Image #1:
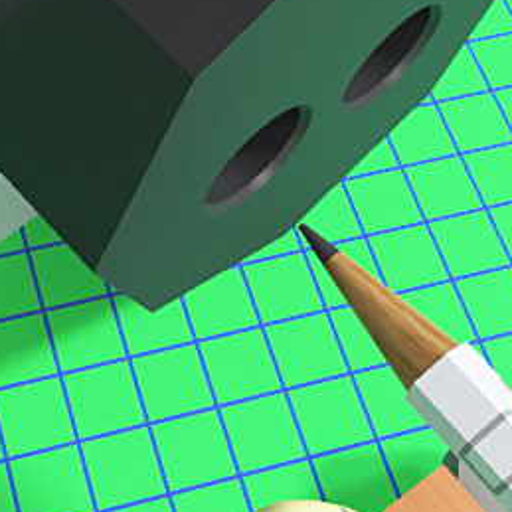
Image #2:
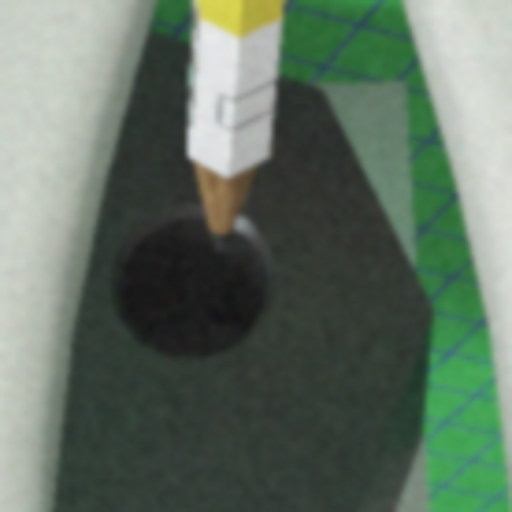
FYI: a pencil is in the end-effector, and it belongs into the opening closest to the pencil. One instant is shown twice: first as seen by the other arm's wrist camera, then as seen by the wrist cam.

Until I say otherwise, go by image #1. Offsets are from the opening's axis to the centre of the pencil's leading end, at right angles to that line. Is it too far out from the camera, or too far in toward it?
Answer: Too far in toward the camera, 2.7 mm.

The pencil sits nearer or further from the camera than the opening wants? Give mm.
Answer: Nearer, 2.7 mm.

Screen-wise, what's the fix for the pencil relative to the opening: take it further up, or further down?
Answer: Take it further up on the screen.

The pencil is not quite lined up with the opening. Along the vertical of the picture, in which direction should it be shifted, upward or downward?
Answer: Upward

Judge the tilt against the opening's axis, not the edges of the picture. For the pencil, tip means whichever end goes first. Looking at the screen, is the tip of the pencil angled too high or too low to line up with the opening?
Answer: Too high

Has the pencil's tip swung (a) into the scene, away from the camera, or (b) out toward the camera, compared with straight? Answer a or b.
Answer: a

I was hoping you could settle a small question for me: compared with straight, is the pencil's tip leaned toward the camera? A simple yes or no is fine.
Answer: No

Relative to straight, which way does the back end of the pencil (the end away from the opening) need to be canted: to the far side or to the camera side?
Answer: Far side
